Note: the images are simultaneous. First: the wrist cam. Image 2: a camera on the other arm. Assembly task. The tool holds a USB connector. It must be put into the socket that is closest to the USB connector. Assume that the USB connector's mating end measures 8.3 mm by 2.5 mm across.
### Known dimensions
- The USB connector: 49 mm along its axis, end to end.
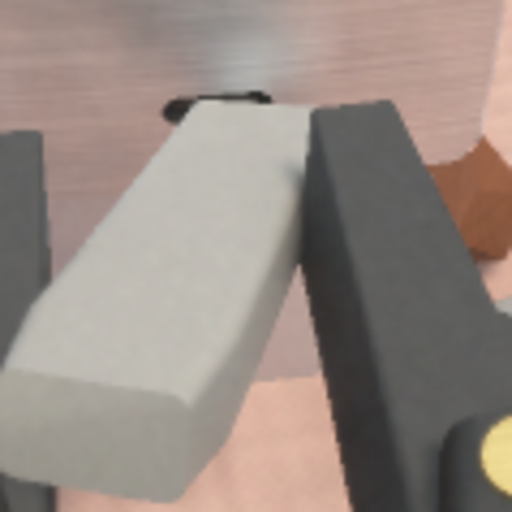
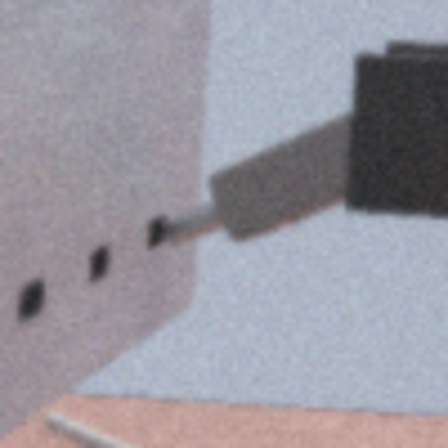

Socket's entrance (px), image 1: (217, 108)
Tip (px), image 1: (275, 118)
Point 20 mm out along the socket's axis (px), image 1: (251, 306)
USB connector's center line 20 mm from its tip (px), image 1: (224, 210)
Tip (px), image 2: (182, 230)
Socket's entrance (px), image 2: (156, 232)
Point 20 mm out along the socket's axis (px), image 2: (374, 244)
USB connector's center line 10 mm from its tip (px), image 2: (269, 191)
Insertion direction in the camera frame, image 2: [-0.94, -0.09, 0.33]
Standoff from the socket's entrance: 1.6 mm
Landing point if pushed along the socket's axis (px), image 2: (165, 229)
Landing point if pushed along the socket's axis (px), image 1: (272, 104)
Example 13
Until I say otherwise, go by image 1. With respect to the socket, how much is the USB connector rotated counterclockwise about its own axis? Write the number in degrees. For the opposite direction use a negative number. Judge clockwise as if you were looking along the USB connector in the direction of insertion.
0
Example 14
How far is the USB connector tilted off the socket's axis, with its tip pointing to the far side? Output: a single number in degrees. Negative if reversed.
30
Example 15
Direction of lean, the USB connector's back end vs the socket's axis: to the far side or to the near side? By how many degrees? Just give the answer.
30° to the near side
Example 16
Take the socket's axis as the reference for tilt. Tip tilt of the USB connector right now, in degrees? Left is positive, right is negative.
-14°
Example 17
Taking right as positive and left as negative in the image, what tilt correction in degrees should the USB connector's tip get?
-14°
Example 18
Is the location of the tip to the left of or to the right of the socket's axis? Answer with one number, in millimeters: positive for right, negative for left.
4.3
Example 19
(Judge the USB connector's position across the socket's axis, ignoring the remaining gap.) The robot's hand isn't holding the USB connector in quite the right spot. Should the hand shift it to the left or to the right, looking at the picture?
It should shift it to the left.
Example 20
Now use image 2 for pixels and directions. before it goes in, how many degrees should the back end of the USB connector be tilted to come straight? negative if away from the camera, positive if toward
-23°
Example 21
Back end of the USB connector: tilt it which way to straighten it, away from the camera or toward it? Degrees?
Away from the camera, 23°
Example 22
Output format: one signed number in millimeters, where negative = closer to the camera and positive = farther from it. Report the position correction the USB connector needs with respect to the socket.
-4.4
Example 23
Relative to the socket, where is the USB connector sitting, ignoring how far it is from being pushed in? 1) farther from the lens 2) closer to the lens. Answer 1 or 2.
1
